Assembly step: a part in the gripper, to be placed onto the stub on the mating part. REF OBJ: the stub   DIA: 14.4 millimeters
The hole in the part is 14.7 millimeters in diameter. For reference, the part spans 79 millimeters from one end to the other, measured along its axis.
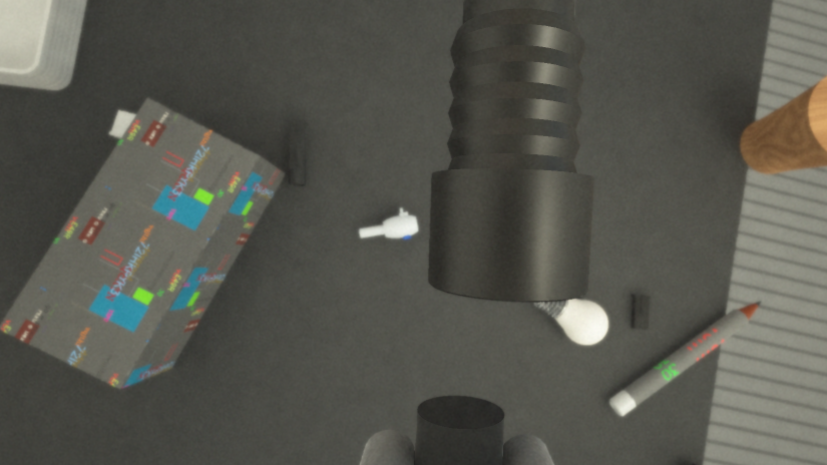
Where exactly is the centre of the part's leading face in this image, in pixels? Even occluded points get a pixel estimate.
[506, 284]
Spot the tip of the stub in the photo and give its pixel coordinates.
[460, 410]
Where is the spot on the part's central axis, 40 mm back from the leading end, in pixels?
[517, 32]
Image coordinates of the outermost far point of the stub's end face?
[463, 395]
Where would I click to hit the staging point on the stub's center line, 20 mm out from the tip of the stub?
[466, 288]
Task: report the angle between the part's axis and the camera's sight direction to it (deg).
79.7°
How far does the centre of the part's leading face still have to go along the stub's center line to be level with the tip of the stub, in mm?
21.1 mm
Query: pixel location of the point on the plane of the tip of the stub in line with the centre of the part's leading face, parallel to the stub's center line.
[500, 417]
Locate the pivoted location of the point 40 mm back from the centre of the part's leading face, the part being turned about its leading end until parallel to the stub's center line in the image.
[516, 45]
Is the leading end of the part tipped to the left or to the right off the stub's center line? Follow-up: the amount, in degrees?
Right, 0.3°
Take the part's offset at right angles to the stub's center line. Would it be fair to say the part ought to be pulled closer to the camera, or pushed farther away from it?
pushed
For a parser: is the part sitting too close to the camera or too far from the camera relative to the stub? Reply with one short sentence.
It is too close to the camera.
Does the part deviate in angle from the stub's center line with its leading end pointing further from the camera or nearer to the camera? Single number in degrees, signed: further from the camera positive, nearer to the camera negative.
6.6
